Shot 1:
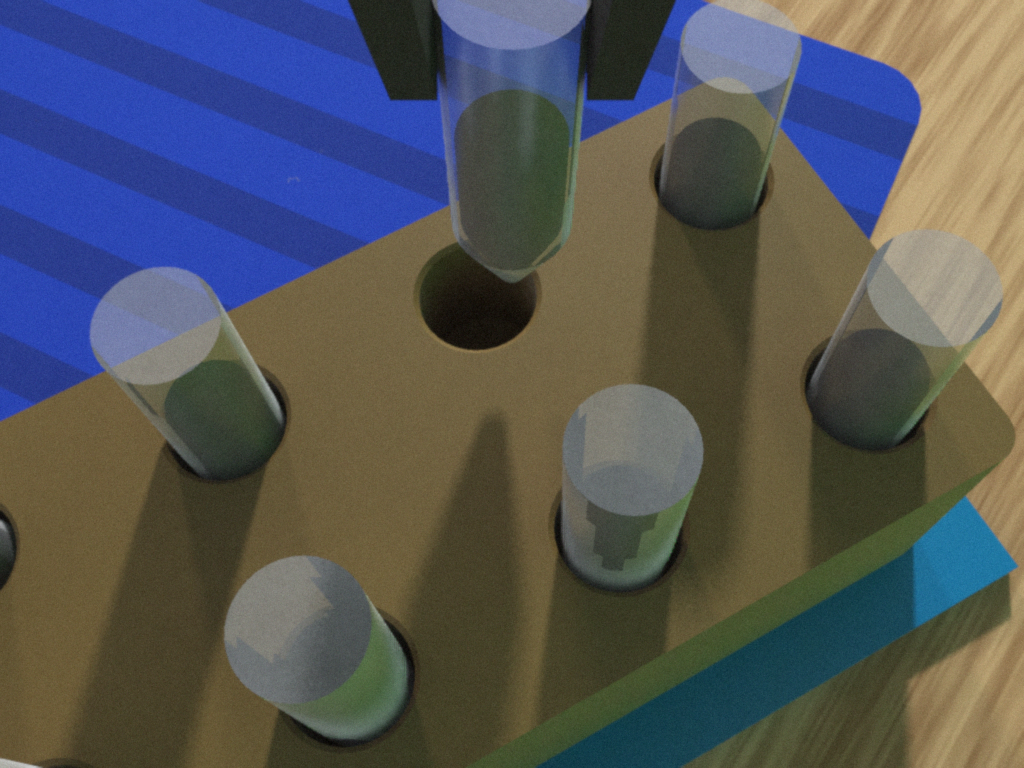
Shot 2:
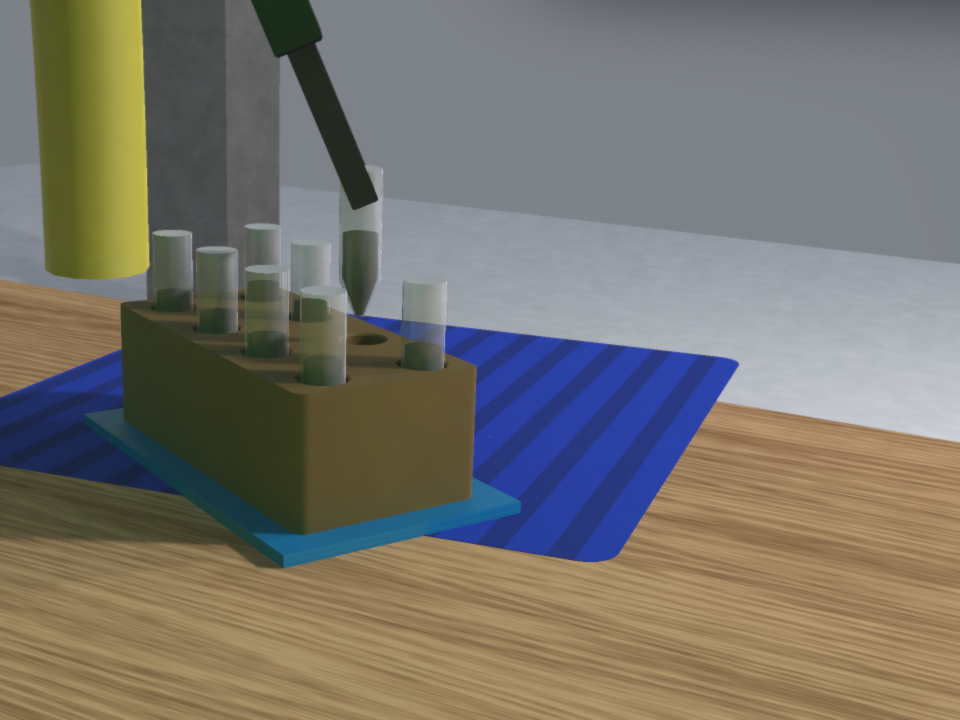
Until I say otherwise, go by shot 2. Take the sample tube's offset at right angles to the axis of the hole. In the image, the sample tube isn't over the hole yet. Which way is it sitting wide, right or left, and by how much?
Left, 2 mm

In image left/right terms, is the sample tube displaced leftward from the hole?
Yes

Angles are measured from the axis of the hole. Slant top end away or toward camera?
away

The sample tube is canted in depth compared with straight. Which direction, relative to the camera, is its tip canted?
Away from the camera

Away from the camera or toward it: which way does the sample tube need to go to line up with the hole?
away

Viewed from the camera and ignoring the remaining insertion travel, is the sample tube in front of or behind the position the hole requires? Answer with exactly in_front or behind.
in_front
